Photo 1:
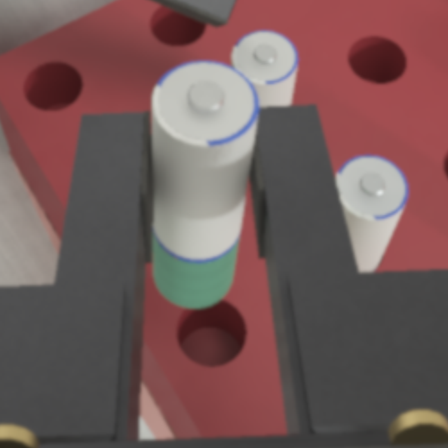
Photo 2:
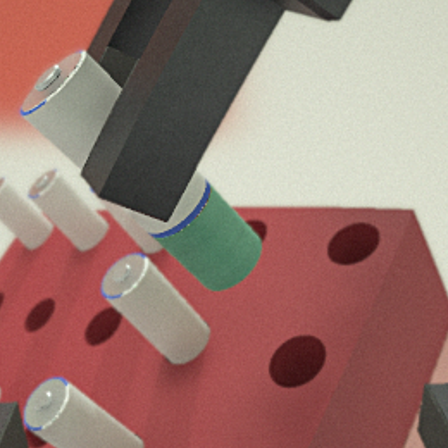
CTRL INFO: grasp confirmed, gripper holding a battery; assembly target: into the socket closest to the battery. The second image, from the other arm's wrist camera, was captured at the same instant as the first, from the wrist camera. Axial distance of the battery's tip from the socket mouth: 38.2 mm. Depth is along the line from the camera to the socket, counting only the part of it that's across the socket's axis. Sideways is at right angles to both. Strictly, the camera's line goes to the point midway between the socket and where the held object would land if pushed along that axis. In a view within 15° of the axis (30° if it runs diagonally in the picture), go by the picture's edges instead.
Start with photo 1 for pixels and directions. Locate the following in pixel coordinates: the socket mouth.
[211, 331]

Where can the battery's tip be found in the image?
[193, 271]

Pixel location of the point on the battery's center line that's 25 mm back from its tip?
[198, 197]

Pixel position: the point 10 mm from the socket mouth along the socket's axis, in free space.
[212, 316]

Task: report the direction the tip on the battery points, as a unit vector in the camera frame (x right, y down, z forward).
[-0.02, 0.62, 0.79]

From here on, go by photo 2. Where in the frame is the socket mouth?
[297, 360]

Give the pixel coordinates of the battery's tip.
[231, 262]

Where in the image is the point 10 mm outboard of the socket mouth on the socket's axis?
[279, 337]

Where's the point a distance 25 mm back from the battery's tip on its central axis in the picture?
[150, 178]

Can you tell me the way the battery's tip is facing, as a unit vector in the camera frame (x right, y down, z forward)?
[0.59, 0.48, 0.65]

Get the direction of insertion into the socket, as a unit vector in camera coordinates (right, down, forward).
[0.51, 0.51, 0.69]

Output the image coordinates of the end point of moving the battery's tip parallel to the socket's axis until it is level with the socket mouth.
[309, 365]

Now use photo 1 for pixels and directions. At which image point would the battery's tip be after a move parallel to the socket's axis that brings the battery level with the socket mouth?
[193, 338]

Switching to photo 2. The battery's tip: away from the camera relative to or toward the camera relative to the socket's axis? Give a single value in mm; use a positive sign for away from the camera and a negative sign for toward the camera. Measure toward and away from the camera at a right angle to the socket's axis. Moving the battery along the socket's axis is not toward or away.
-3.7

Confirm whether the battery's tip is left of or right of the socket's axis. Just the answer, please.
right

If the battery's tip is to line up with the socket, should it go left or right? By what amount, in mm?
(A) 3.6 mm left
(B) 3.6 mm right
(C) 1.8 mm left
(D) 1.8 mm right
C

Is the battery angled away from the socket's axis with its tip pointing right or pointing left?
right

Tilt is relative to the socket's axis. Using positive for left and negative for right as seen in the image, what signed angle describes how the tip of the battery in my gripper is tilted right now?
-5°
